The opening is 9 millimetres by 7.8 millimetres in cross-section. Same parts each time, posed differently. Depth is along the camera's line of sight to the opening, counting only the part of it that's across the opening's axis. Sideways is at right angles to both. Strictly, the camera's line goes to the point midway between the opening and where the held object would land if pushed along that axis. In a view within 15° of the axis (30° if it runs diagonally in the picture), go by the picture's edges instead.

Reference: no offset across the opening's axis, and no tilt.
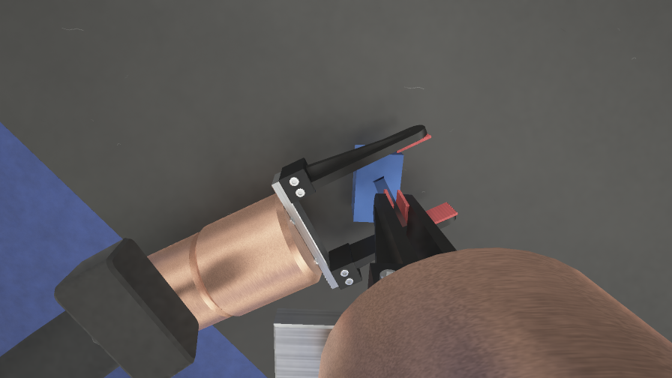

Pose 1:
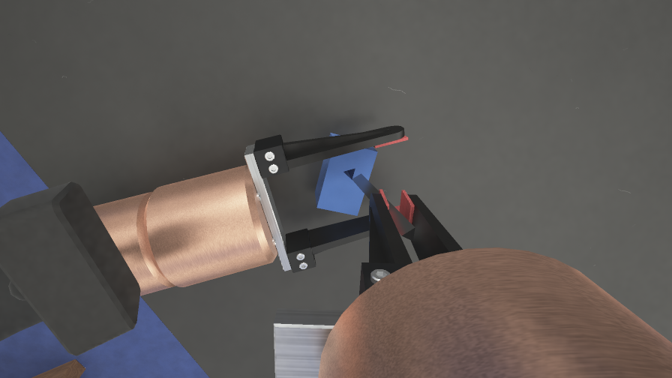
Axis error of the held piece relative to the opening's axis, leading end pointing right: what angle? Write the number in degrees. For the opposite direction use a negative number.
-7

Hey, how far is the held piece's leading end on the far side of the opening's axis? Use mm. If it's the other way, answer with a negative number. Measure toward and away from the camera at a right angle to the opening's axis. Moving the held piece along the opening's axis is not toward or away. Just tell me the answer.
2.4

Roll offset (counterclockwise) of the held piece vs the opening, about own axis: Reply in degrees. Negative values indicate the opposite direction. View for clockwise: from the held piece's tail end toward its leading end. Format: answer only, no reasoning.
13
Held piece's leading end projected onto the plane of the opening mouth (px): (355, 174)

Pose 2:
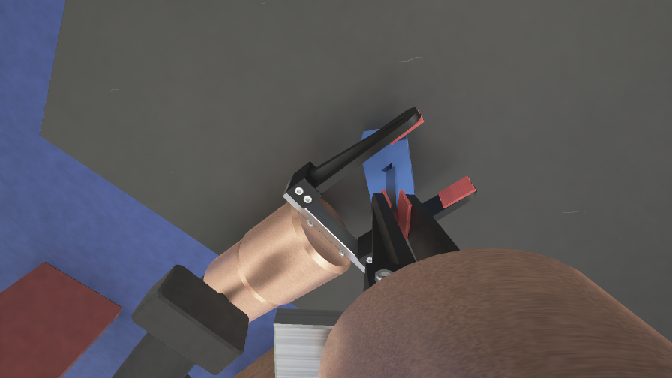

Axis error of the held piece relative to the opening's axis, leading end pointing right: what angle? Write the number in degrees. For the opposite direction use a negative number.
-2

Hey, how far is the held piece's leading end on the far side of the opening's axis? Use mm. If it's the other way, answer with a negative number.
-0.5

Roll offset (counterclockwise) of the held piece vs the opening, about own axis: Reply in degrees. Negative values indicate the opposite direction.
2
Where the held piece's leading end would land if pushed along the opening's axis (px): (392, 169)

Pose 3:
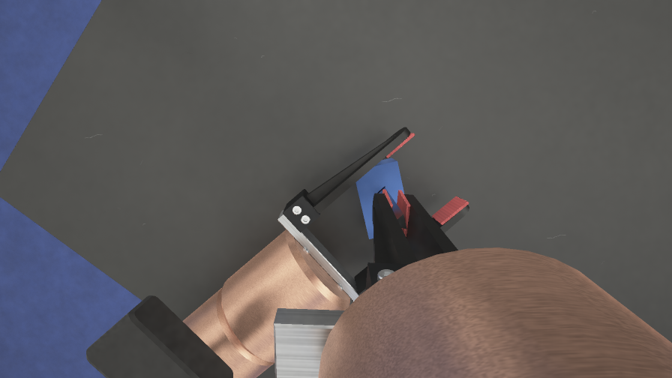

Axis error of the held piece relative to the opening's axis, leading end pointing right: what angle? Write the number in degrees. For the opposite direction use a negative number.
0

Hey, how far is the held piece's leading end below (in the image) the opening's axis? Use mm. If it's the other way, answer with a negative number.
-0.2

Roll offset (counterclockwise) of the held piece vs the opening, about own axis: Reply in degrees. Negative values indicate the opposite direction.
0
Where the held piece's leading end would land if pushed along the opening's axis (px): (382, 192)

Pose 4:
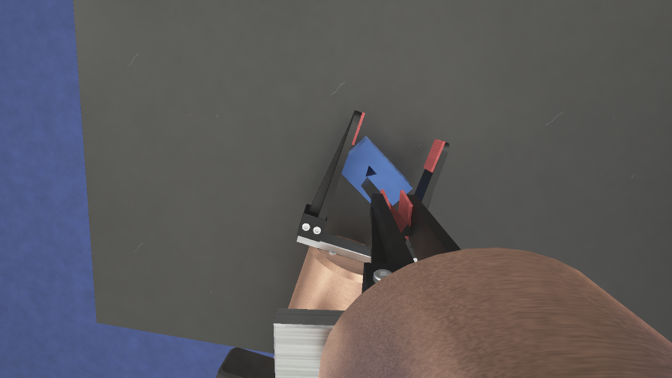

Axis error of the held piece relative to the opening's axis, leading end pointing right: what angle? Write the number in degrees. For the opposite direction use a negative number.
-13

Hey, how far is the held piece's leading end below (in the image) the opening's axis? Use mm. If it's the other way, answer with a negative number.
2.9

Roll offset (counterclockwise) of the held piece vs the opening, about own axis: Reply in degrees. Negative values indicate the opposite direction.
-18
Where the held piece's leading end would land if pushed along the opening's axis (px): (365, 175)

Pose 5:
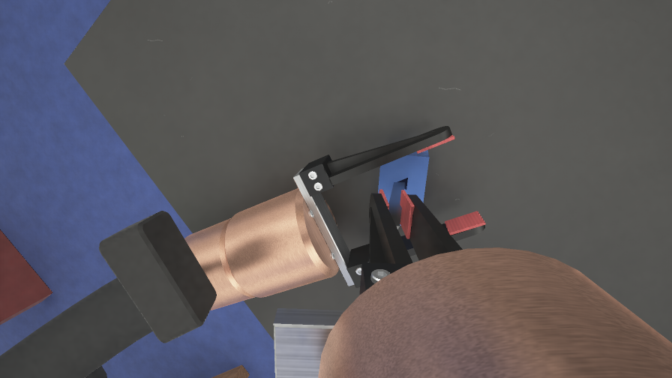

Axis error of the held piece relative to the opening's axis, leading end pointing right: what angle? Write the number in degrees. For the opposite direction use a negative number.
0

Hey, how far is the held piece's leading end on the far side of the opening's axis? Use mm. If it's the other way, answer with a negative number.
1.7

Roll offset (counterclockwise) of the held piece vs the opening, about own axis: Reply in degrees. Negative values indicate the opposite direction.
-24
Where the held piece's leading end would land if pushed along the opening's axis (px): (399, 185)

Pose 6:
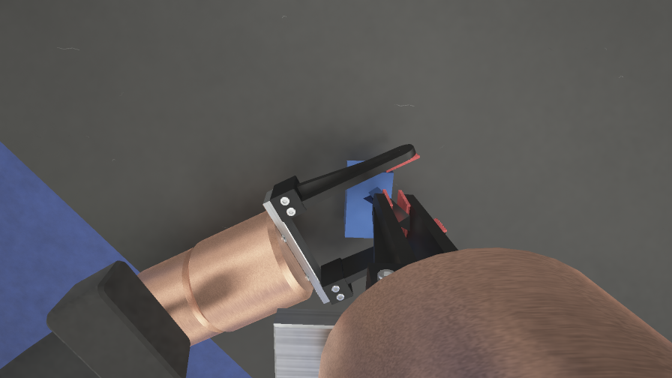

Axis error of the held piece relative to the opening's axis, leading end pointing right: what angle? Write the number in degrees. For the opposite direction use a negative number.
-6

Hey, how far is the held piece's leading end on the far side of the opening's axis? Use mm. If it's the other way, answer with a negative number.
-4.9

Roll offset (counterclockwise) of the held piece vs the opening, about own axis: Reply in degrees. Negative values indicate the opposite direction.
5
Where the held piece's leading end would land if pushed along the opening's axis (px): (373, 190)

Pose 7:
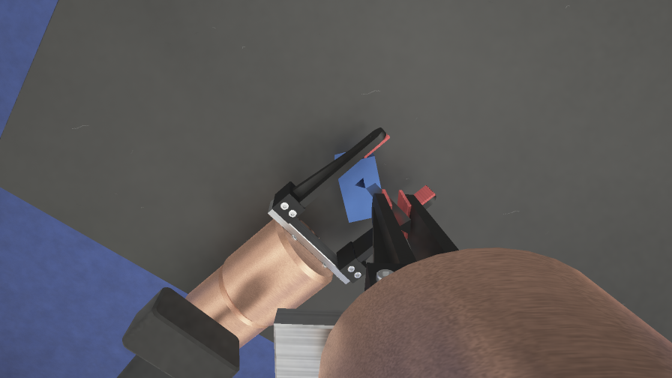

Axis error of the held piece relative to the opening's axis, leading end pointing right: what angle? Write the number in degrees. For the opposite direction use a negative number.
-7

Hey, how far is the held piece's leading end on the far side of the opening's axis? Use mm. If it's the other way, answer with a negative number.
-5.3

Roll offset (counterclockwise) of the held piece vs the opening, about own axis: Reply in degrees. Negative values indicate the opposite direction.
-13
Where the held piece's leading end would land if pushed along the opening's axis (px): (367, 175)
